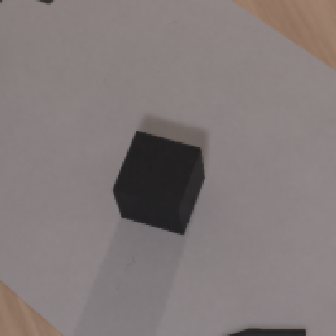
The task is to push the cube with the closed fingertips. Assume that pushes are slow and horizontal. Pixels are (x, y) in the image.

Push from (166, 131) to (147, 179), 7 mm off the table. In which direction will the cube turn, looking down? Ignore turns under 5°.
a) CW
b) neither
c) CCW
c
